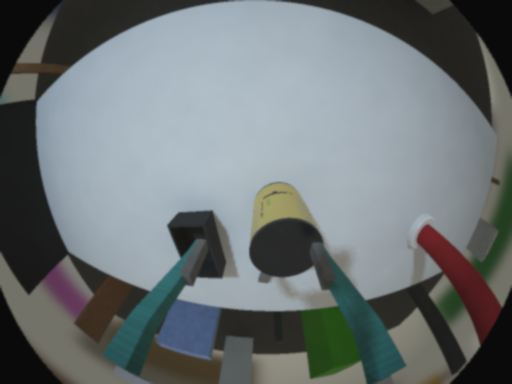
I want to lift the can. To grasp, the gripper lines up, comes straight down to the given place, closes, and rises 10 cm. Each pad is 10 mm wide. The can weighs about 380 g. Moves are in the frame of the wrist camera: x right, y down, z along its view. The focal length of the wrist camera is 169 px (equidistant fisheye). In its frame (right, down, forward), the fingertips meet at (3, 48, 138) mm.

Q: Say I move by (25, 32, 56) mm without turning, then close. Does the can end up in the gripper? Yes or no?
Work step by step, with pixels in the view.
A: Open fingertips: (241, 256) and (313, 257)
Their height above the table: 81 mm
Way in: clear.
The fingers overlap it by 29 mm from their tips.
They meet a corner or a slope.
That's too steep for friction to hold.
Answer: No
